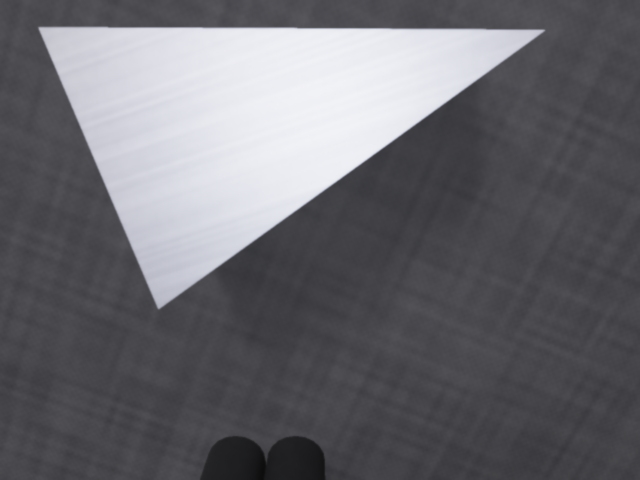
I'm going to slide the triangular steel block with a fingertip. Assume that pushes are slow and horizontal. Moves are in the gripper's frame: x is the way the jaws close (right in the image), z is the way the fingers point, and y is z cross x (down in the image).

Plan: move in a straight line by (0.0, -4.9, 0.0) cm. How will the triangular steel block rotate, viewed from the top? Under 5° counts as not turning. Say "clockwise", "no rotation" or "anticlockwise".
clockwise

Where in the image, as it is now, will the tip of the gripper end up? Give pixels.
(259, 182)
